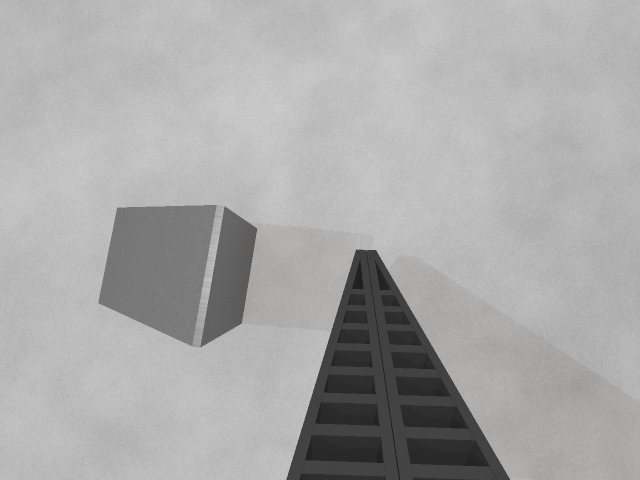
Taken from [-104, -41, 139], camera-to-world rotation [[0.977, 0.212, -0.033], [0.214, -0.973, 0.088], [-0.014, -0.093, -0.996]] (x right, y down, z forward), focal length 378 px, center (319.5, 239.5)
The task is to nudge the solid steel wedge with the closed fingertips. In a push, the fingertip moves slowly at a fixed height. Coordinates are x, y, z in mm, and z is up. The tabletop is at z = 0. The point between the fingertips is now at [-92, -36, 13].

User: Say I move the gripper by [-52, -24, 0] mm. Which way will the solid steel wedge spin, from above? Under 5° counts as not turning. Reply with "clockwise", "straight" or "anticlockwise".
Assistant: clockwise

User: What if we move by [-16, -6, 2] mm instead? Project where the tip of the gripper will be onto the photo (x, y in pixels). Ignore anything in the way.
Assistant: [314, 276]

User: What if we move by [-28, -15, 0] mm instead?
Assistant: [272, 295]

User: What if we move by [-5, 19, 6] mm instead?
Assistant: [361, 208]
